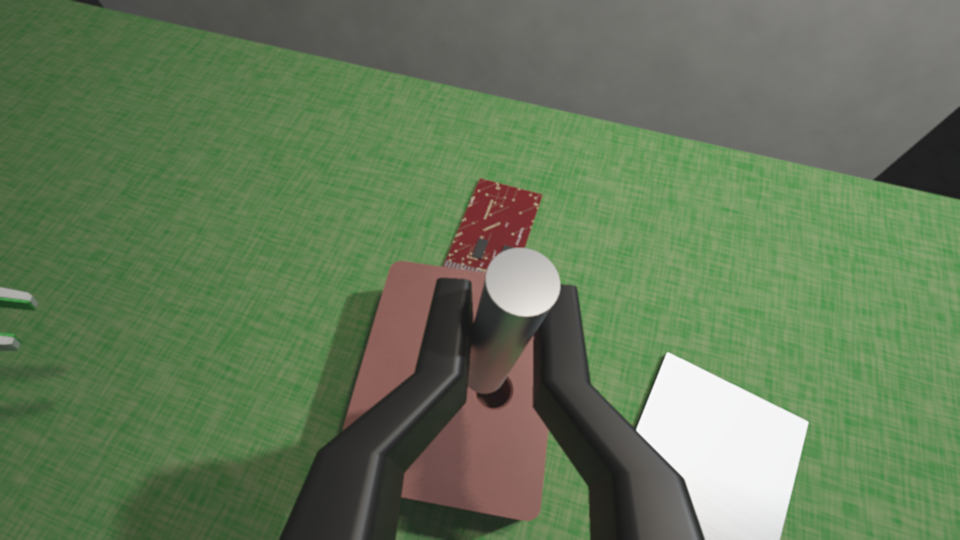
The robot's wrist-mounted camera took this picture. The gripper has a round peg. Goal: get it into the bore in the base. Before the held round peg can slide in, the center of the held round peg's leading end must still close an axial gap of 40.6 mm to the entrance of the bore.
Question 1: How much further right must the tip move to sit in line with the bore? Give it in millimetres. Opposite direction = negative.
3.3

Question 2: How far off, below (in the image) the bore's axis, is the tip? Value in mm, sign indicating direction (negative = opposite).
3.3

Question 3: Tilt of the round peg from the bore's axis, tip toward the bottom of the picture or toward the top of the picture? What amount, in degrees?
1° up

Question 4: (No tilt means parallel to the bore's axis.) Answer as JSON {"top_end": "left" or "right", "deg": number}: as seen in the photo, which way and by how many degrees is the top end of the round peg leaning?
{"top_end": "right", "deg": 7}

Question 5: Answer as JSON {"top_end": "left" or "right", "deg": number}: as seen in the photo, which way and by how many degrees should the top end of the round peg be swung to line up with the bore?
{"top_end": "left", "deg": 7}
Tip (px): (484, 371)
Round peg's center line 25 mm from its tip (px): (493, 348)
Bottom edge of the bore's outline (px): (493, 407)
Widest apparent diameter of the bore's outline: 36 px
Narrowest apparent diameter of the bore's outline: 35 px
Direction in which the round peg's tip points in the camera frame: [-0.10, 0.44, 0.89]
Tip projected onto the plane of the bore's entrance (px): (484, 398)
